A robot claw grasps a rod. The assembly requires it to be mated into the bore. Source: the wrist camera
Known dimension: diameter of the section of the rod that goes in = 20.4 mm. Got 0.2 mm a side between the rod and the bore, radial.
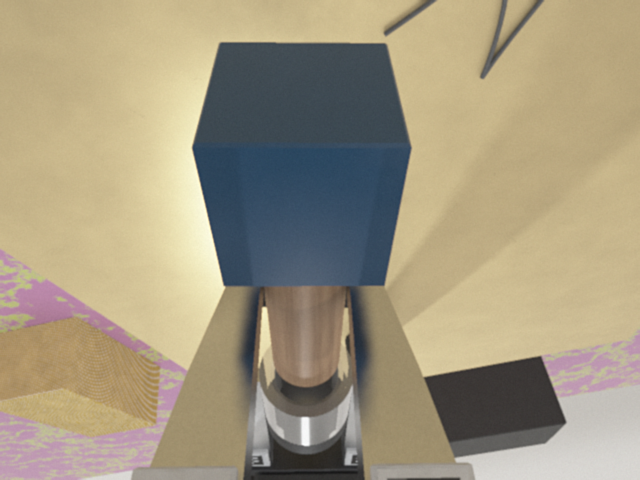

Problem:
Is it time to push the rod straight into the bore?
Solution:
Yes. It's lined up and straight, so guide it straight in.

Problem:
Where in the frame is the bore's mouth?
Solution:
x=306, y=370

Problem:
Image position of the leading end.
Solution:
x=306, y=357

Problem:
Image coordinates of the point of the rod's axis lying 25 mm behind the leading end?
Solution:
x=305, y=313

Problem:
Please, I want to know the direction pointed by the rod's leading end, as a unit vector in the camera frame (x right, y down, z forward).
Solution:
[-0.02, 0.67, 0.75]

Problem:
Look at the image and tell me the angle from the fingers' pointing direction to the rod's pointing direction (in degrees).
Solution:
90

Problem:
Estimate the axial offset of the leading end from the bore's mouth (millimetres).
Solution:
8.4

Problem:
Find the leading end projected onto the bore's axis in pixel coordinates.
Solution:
x=306, y=357

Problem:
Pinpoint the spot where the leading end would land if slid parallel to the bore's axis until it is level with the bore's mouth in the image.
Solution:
x=306, y=370
